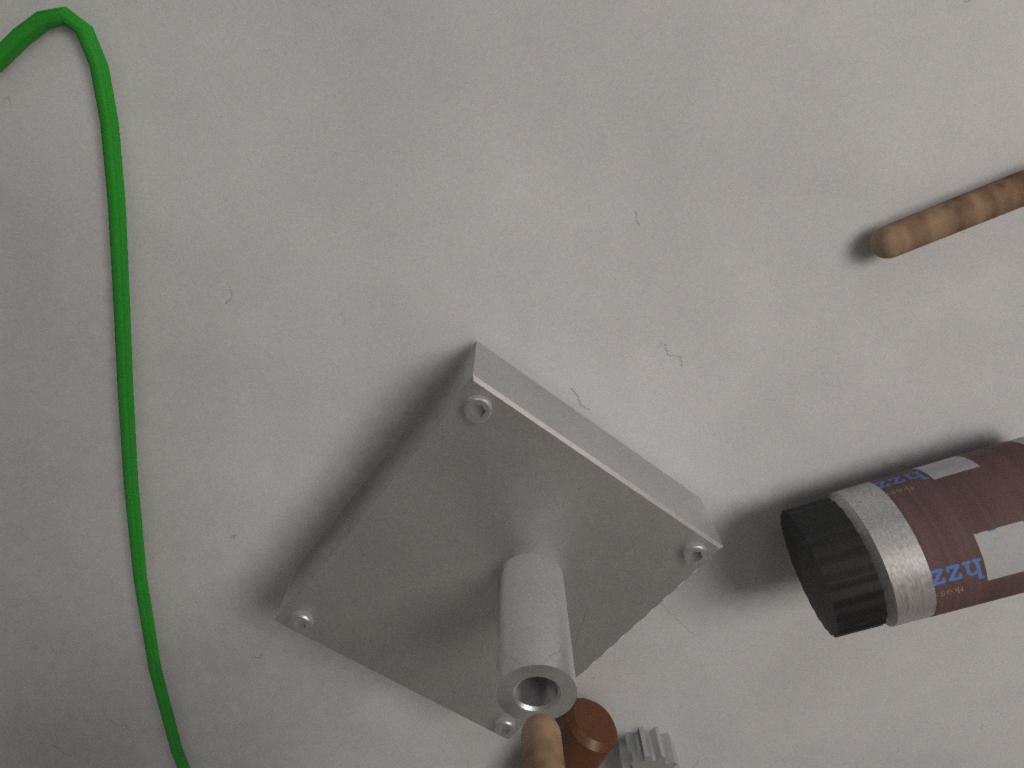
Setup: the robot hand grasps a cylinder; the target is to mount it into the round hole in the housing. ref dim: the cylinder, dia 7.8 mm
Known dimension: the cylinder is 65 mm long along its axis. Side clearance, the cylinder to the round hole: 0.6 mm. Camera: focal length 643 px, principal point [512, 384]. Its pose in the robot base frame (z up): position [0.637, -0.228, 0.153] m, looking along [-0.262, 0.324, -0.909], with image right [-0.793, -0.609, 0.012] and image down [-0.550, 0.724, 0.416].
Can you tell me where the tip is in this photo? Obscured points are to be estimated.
[539, 718]
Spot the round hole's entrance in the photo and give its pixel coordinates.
[536, 694]
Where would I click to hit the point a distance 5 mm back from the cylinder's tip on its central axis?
[541, 741]
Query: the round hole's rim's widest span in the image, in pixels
43 px
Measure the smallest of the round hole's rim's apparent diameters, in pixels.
30 px
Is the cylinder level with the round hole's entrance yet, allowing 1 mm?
no
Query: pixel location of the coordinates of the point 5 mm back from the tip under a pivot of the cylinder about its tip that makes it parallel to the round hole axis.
[540, 741]
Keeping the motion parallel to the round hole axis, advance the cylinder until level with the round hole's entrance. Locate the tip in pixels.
[537, 688]
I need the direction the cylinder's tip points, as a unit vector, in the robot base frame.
[0.04, 0.01, -1.00]
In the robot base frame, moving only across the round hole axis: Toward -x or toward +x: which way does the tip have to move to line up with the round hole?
-x
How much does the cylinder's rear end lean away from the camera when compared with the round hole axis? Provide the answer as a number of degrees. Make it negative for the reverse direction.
1
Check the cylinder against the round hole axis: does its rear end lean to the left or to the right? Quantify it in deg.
right, 2°
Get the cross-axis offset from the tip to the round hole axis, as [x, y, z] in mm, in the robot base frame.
[-0.8, 1.3, 0.0]
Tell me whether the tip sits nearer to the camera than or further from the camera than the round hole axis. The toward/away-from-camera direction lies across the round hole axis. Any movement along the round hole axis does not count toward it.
nearer
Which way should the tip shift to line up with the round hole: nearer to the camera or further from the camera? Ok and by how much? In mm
further, 1.6 mm
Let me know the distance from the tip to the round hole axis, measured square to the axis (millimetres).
1.6 mm
